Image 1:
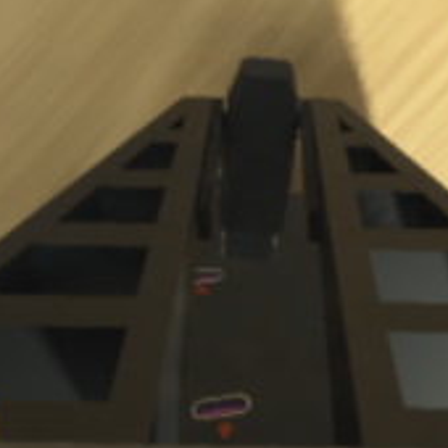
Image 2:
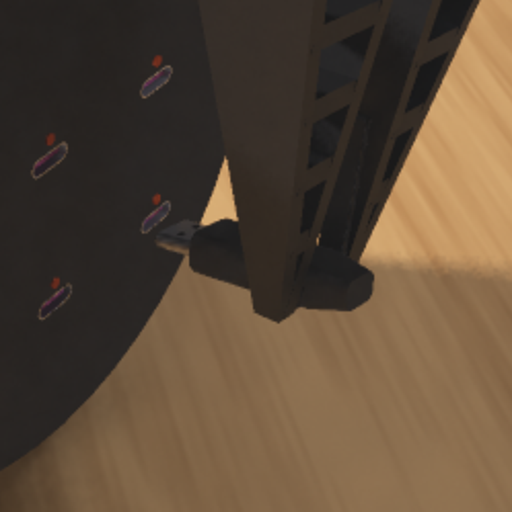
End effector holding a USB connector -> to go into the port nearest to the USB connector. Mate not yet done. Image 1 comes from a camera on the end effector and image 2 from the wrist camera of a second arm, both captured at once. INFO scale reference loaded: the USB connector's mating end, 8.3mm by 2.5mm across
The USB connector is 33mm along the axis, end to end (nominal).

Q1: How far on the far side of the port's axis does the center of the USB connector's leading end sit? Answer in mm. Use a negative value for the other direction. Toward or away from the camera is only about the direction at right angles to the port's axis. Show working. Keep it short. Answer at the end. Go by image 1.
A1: Image 1: tip at (247, 254), port at (221, 406)
Image 2: tip at (171, 232), port at (49, 160)
Let g be the gap along the axis, d the offset away from image 1's camera, and s the offset to the right in image 1
s ≈ 3.9 mm
In image 1 it looks 19.1 mm out along the axis: 0.69 g + 0.73 d - 0.01 s = 19.1
In image 2 it looks 3.1 mm across the axis (down is positive): 0.85 d + 0.52 s = 3.1
Solving: g = 26.4 mm, d = 1.3 mm
=> 1.3
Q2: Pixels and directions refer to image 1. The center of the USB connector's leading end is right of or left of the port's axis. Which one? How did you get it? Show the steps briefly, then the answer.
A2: Tip at (247, 254), port at (221, 406)
Gap along the axis ≈ 26.6 mm
Pushed straight in, it lands at (245, 399)
Its miss has a component of 24.6 px right
Scale that way ≈ 6.33 px/mm
Offset = 24.6 / 6.33 = 3.9 mm
=> Right
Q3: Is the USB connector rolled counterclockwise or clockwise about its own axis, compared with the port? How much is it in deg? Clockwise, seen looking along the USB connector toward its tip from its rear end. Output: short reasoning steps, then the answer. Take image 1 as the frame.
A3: Across its tip, its midline runs from (220, 252) to (274, 256)
Matched to the port, that would run from (220, 256) to (274, 251)
So it's rolled about 12° clockwise
=> 12° clockwise
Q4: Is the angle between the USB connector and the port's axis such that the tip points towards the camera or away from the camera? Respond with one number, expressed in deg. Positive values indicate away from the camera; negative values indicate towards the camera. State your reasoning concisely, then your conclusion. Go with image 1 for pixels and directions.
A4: If it were straight, the USB connector would be seen about 52° from end-on
It's seen about 44° from end-on
Its rear end leans 52 - 44 = 8° towards the camera, so its tip points away from the camera
=> 8
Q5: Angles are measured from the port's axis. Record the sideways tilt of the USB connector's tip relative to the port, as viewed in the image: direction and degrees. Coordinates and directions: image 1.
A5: Left, 4°
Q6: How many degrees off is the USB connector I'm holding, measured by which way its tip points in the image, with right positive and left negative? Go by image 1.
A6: -4°
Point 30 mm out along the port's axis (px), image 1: (221, 239)
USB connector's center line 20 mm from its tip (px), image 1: (258, 146)
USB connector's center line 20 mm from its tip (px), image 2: (281, 266)
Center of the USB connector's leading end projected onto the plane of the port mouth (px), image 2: (34, 174)
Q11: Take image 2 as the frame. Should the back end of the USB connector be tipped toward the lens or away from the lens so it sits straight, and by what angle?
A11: Away from the lens, 7°
